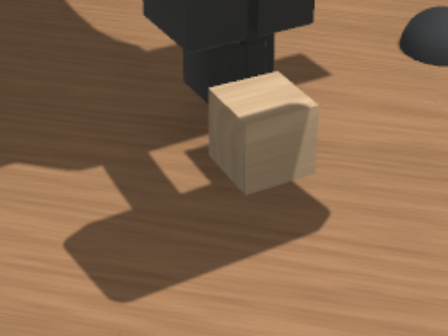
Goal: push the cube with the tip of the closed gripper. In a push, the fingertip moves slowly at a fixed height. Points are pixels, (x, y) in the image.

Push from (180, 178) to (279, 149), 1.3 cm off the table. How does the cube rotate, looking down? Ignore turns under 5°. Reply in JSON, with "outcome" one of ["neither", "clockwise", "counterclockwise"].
{"outcome": "counterclockwise"}
